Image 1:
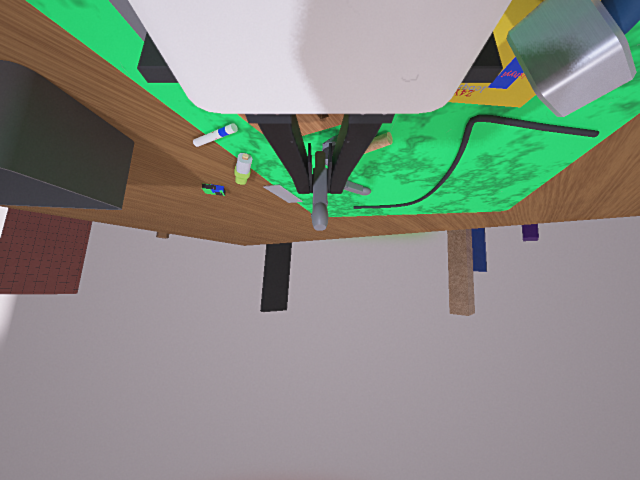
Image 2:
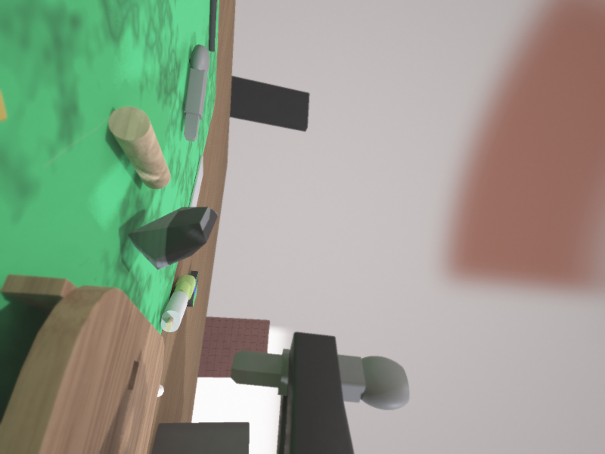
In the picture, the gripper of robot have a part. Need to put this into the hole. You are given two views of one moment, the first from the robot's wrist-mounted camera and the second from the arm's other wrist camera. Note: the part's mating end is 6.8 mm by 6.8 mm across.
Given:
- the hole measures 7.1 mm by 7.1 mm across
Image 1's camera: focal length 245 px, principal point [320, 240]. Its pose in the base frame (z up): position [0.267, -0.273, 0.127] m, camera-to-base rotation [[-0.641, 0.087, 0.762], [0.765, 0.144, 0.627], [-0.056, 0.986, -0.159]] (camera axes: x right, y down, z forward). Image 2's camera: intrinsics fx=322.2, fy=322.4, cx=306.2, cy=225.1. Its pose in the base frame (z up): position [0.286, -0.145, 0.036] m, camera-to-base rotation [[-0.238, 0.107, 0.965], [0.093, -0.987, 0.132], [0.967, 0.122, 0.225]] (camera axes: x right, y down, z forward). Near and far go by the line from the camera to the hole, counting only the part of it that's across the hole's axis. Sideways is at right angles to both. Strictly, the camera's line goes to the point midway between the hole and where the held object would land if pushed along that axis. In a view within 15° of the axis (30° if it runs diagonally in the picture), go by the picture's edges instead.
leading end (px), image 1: [320, 153]
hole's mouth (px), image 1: [322, 114]
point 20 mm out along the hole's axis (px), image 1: [321, 141]
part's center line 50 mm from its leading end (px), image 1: [320, 221]
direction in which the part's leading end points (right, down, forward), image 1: [0.00, -0.96, 0.28]
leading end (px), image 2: [232, 366]
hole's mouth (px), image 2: [133, 375]
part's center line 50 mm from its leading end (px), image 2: [390, 382]
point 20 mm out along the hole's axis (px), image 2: [208, 376]
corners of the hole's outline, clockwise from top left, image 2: [134, 360], [139, 362], [133, 389], [127, 389]
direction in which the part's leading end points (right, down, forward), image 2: [-0.99, -0.14, -0.09]
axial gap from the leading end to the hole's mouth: 26.5 mm
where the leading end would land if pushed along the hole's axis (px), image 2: [137, 364]
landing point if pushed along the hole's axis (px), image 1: [322, 118]
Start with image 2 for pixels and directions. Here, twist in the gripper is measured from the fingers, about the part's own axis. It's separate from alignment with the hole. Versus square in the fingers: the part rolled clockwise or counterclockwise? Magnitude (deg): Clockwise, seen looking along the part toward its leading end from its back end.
clockwise, 2°
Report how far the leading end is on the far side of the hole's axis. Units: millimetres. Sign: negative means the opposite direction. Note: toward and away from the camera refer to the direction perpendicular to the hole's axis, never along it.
2.2
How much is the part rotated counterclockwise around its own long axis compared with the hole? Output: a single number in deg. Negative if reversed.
-32
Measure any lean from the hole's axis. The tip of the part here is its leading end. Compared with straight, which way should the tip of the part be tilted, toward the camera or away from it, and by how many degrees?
Toward the camera, 7°
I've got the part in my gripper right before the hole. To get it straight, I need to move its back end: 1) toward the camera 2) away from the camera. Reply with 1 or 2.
2
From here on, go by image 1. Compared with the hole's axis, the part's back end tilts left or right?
right
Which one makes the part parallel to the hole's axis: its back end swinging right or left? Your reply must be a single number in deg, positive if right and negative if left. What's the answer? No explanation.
-3
